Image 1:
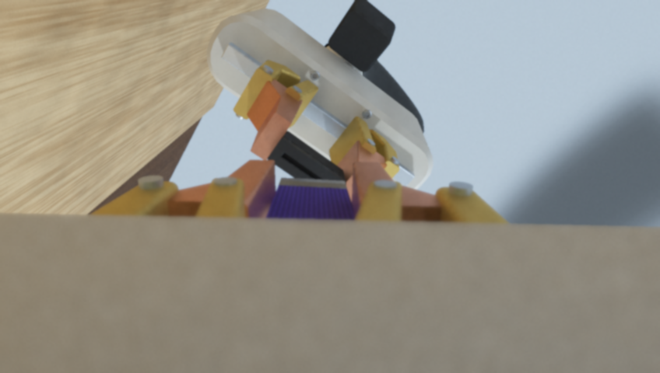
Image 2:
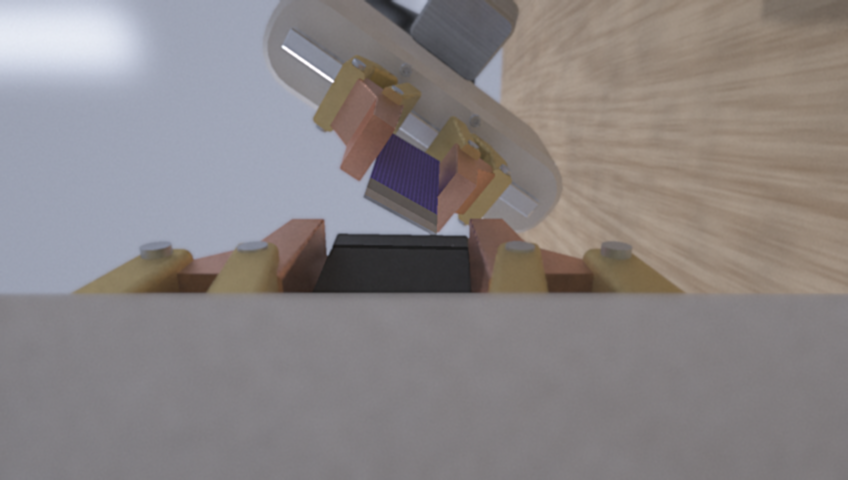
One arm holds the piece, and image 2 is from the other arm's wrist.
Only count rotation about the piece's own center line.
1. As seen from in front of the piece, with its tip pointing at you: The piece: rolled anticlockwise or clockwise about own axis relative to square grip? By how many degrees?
3° anticlockwise

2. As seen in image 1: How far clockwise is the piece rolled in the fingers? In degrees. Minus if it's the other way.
3

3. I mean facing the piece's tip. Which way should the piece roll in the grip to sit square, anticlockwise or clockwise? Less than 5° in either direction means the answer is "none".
none

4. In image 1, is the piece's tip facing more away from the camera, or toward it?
away
